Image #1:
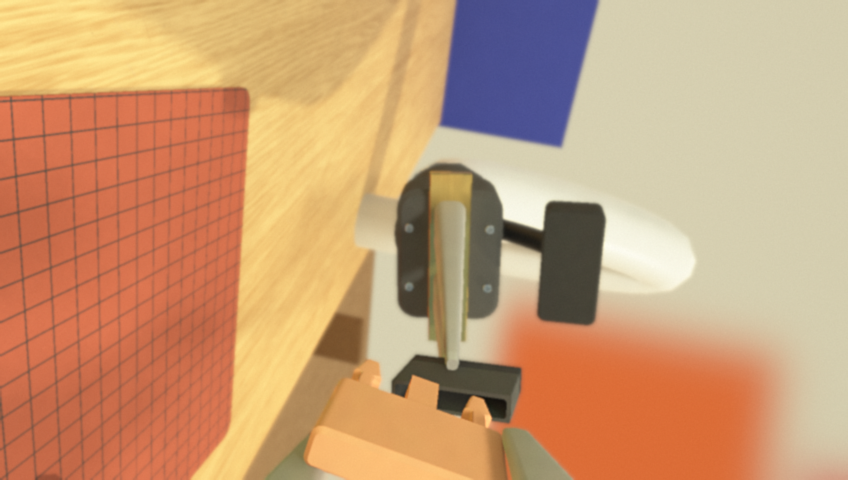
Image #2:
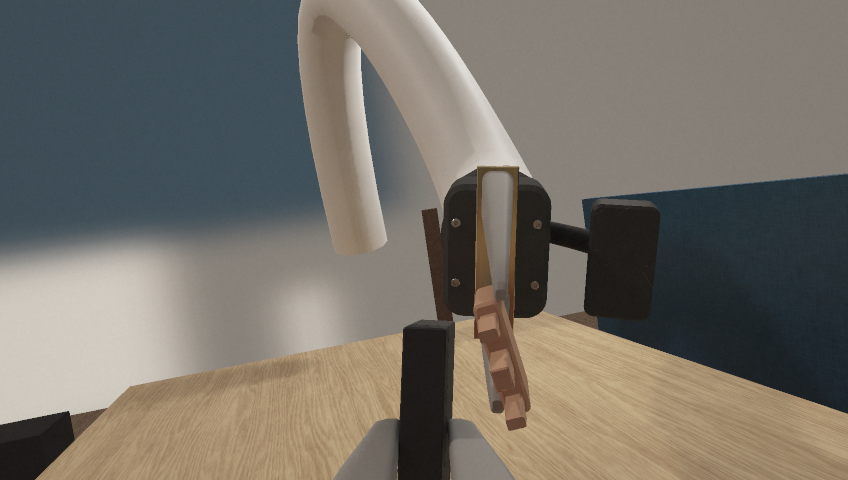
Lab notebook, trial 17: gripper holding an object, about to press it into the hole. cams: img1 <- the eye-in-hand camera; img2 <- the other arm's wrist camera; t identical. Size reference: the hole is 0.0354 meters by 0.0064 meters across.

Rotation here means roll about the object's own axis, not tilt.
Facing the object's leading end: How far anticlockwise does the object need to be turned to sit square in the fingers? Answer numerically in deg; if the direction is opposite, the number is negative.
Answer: -18
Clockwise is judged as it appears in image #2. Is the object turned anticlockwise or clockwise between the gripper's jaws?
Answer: Anticlockwise
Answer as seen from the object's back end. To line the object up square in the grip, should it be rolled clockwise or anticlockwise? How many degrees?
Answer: 18° anticlockwise
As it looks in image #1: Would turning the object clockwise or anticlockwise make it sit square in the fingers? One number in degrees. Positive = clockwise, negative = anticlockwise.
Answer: -18
